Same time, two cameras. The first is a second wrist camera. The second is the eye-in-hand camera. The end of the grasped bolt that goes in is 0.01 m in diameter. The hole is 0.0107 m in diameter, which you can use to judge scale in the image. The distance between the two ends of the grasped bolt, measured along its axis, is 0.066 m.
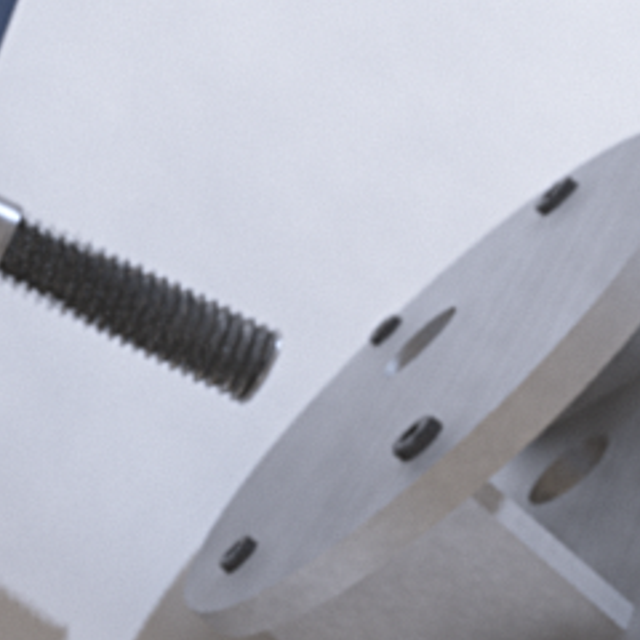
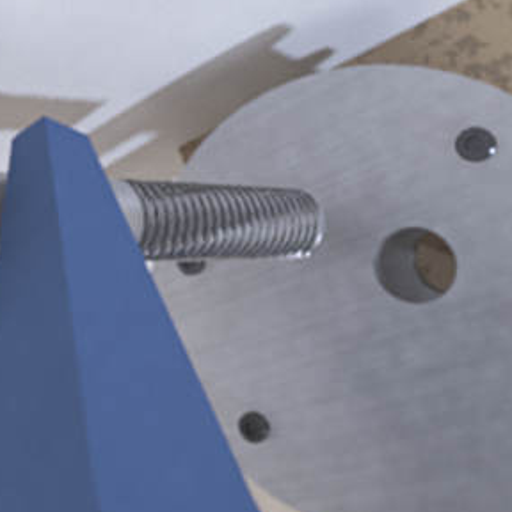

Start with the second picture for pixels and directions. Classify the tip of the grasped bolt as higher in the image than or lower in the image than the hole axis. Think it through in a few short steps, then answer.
Tip at (295, 223), hole at (413, 264)
Gap along the axis ≈ 10.8 mm
Pushed straight in, it lands at (321, 224)
Its miss has a component of 44.7 px toward the top of the picture
Scale that way ≈ 6.95 px/mm
Offset = 44.7 / 6.95 = 6.4 mm
Answer: Higher
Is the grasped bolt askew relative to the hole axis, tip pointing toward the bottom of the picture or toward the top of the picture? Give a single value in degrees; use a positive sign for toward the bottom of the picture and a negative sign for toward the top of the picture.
1
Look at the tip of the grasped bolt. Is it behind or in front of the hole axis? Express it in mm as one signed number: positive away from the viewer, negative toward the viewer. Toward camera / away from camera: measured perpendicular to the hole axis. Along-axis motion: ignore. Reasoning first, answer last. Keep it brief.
The second picture: tip at (295, 223), hole at (413, 264)
The first picture: tip at (261, 369), hole at (418, 342)
Let g be the gap along the axis, d the offset away from the second picture's camera, and s the offset downward in the second picture
s ≈ -6.4 mm
In the second picture it looks 13.3 mm out along the axis: 0.23 g + 0.97 d + 0.11 s = 13.3
In the first picture it looks 10.3 mm out along the axis: 0.98 g - 0.11 d - 0.15 s = 10.3
Solving: g = 10.9 mm, d = 11.9 mm
Answer: 11.9
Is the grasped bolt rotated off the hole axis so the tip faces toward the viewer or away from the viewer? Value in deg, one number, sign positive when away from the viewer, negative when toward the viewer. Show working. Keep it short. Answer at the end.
If it were straight, the grasped bolt would be seen about 20° from end-on
It's seen about 36° from end-on
Its back end leans 36 - 20 = 16° away from the viewer, so its tip points toward the viewer
Answer: -16
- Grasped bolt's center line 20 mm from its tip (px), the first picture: (107, 294)
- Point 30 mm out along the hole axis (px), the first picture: (218, 170)
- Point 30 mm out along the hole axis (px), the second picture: (345, 273)
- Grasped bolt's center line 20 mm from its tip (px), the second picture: (194, 221)
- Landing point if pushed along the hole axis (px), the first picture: (332, 430)
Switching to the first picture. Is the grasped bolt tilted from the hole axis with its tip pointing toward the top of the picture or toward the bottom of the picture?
Up
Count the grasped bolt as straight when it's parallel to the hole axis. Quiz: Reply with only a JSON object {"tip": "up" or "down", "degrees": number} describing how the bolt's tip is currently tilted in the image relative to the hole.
{"tip": "up", "degrees": 14}
